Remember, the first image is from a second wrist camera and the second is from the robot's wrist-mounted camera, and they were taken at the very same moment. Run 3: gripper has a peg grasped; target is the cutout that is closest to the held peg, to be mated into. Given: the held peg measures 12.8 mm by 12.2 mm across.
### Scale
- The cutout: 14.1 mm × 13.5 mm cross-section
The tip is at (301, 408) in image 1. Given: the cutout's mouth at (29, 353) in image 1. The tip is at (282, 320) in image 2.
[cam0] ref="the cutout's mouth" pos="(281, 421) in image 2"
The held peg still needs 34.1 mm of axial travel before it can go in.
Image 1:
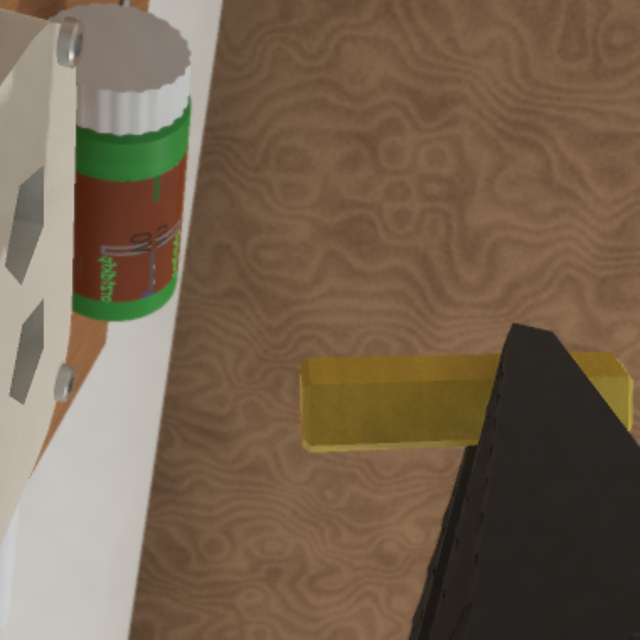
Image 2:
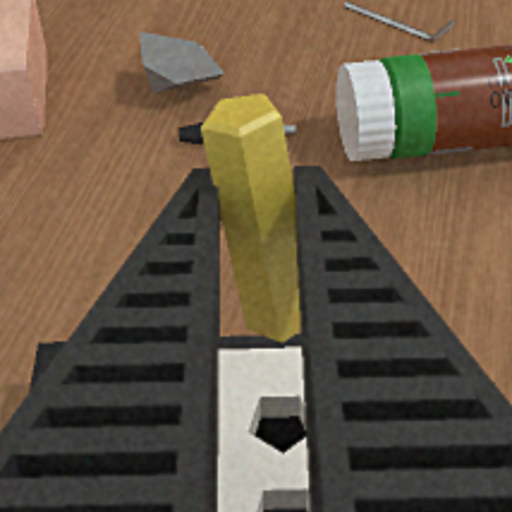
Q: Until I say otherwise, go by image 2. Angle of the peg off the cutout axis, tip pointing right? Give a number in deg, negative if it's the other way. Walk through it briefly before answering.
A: Tip at (282, 320)
30 mm back along its center line: (255, 185)
If it were straight, that would be at (282, 204)
The difference has a component of 28.1 px left
At about 6.12 px/mm, that's 28.1 / 6.12 = 4.6 mm
Its rear end leans asin(4.6 / 30) = 9° that way, so its tip points right
=> 9

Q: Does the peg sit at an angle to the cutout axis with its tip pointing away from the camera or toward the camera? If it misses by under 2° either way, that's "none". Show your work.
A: If it were straight, the peg would be seen about 38° from end-on
It's seen about 48° from end-on
Its rear end leans 48 - 38 = 10° away from the camera, so its tip points toward the camera
=> toward

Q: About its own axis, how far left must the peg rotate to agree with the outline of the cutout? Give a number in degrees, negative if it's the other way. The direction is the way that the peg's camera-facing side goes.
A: -1

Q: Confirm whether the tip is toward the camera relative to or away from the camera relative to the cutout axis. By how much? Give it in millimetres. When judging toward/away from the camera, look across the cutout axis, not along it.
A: toward, 0.1 mm
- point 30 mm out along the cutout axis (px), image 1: (270, 401)
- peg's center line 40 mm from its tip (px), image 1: (592, 399)
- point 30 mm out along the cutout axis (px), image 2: (281, 333)
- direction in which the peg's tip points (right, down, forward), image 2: [0.16, 0.84, 0.52]
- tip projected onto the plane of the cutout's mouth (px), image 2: (281, 422)
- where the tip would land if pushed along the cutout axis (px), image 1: (28, 354)
